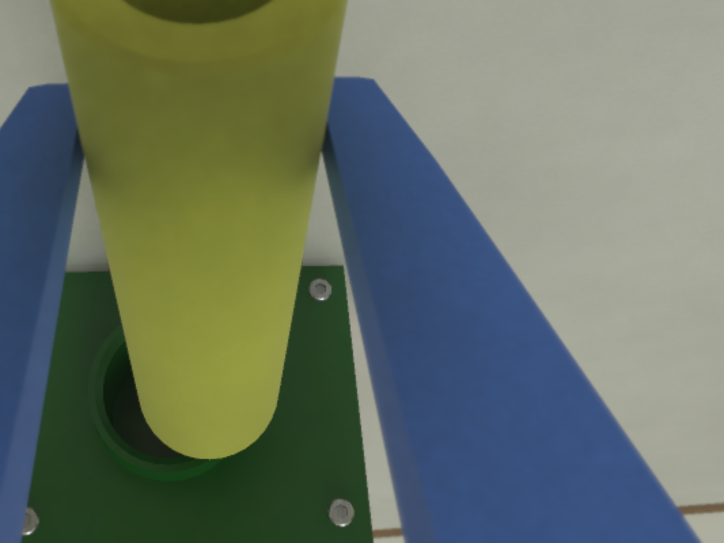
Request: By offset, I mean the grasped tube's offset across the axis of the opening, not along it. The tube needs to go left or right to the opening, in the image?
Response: Left
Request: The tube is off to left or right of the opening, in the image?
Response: Right
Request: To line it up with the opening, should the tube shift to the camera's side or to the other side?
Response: the other side
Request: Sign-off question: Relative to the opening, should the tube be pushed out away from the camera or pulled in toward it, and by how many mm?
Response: Out away from the camera, 4 mm
